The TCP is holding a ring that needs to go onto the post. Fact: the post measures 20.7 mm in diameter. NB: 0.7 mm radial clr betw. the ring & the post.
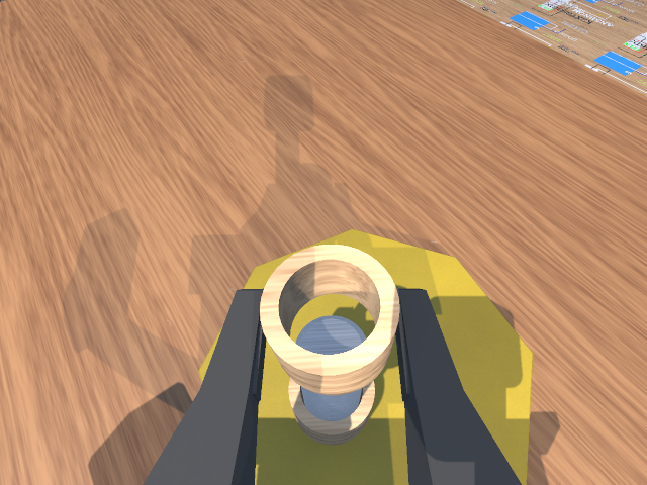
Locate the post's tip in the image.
[331, 347]

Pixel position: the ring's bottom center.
[333, 333]

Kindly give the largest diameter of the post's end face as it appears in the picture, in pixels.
61 px

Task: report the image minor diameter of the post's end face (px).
58 px

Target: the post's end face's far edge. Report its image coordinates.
[331, 318]

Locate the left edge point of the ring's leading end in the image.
[274, 334]

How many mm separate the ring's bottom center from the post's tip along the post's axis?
8.9 mm

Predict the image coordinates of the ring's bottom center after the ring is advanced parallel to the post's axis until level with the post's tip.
[333, 346]

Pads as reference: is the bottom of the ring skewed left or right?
Right

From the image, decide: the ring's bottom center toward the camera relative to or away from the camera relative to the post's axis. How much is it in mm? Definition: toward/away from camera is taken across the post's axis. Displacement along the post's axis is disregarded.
Away, 0.2 mm

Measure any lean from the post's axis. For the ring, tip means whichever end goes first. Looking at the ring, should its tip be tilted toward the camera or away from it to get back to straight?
toward

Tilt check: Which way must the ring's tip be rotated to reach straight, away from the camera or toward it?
The tip must be rotated 4° toward the camera.

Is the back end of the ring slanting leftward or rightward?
It slants leftward.

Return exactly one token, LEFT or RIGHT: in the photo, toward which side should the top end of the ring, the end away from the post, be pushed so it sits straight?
RIGHT
